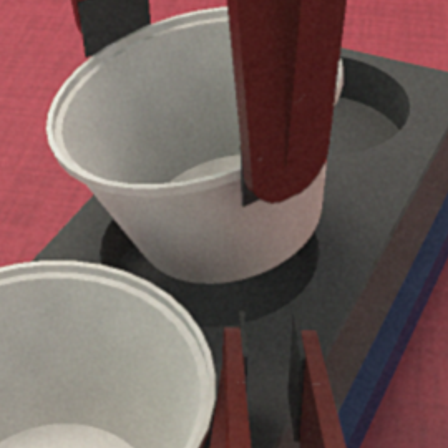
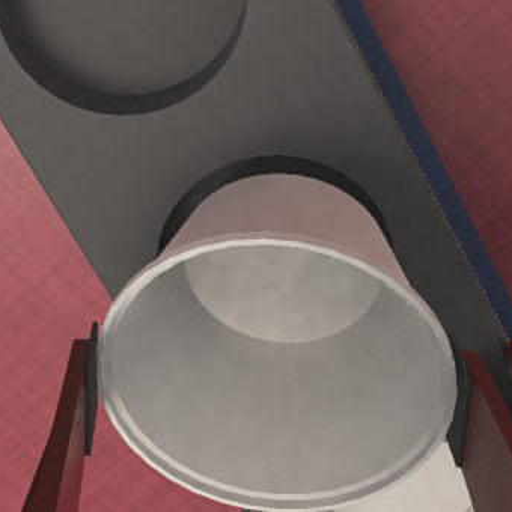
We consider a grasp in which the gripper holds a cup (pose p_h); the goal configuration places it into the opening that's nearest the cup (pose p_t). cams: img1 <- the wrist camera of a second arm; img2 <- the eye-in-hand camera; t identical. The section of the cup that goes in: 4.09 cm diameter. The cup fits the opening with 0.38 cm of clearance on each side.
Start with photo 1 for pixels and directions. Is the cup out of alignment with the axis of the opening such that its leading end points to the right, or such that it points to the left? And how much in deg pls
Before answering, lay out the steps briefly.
Leading end at x=228, y=214
30 mm back along its center line: x=196, y=106
If it were straight, that would be at x=227, y=100
The difference has a component of 31.6 px to the left
At about 4.93 px/mm, that's 31.6 / 4.93 = 6.4 mm
Its back end leans asin(6.4 / 30) = 12° that way, so its leading end points to the right
Answer: right, 12 degrees
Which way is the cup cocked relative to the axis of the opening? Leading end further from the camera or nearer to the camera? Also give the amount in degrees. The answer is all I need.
further, 1 degree
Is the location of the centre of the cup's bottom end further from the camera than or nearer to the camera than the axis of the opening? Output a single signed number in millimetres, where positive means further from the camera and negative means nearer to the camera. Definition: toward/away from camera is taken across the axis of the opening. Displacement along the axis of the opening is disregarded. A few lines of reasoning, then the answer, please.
Photo 1: leading end at x=228, y=214, opening at x=208, y=246
Photo 2: leading end at x=282, y=262, opening at x=274, y=266
Let g be the gap along the axis, d the offset away from photo 1's camera, and s the offset to the right in photo 1
s ≈ 4.5 mm
In photo 1 it looks 6.7 mm out along the axis: 0.75 g + 0.66 d - 0.01 s = 6.7
In photo 2 it looks -0.7 mm out along the axis: 0.45 g - 0.59 d - 0.67 s = -0.7
Solving: g = 7.4 mm, d = 1.8 mm
Answer: 1.8
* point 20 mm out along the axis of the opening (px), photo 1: x=207, y=174
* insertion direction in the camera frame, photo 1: [0.04, 0.83, 0.55]
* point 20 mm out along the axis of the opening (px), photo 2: x=279, y=314
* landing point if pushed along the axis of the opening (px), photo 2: x=280, y=245
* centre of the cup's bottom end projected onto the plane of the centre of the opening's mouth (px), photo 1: x=229, y=240
